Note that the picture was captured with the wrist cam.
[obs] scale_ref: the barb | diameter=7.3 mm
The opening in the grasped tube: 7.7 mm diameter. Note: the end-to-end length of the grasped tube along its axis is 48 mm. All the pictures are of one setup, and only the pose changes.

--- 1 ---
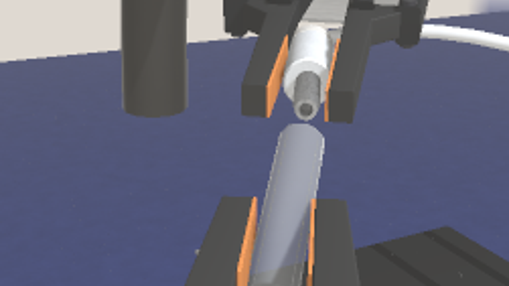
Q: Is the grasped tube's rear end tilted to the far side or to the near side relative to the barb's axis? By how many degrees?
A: far side, 20°
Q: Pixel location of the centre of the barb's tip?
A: (305, 109)

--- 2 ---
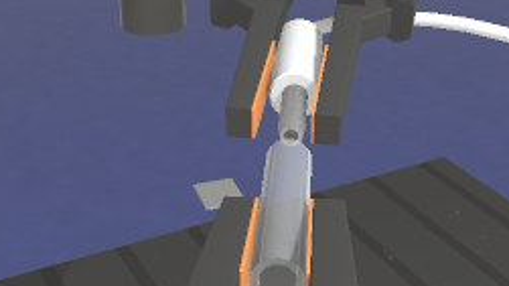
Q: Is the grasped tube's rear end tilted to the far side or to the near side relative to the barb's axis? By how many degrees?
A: 0°
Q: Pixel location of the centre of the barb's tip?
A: (291, 136)

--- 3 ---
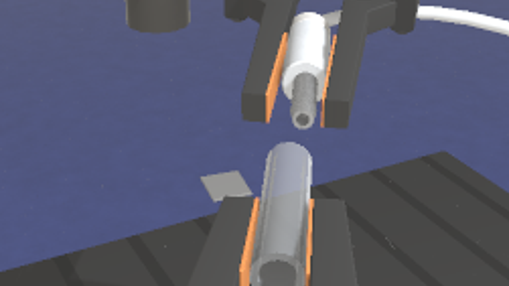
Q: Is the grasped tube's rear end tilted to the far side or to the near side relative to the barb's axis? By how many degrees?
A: near side, 2°
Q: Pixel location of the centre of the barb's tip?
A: (302, 119)

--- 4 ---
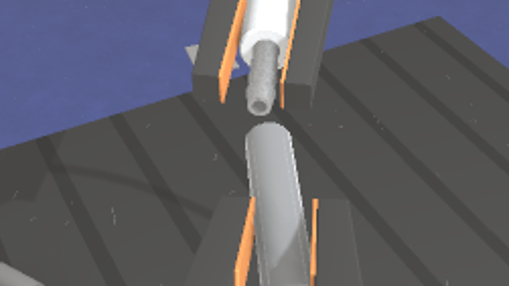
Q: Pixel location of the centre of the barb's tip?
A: (259, 106)

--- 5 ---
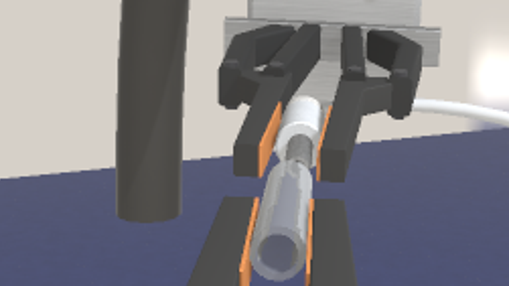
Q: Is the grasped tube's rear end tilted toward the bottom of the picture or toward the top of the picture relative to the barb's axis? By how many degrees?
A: down, 1°
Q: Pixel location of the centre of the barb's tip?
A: (297, 167)

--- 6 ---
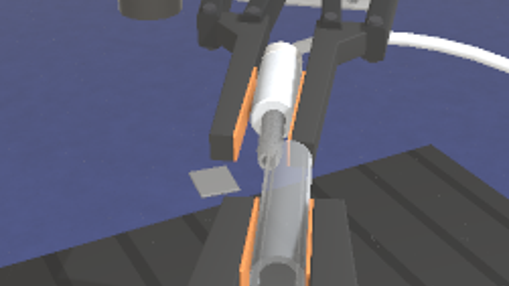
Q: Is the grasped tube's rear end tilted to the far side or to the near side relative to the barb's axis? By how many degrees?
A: near side, 3°
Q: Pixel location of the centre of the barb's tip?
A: (268, 161)

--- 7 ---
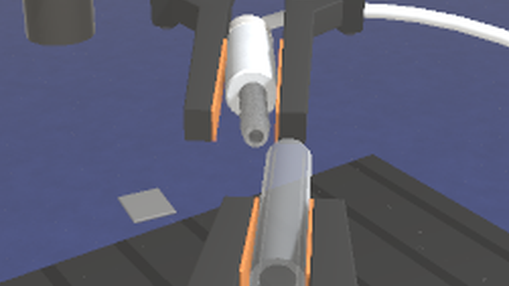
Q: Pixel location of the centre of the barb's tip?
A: (256, 136)

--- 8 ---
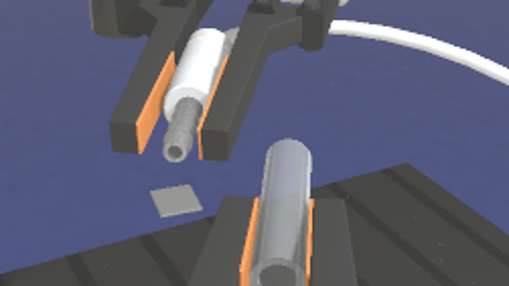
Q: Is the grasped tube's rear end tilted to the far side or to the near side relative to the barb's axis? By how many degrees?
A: 0°
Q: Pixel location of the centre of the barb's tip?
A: (174, 152)
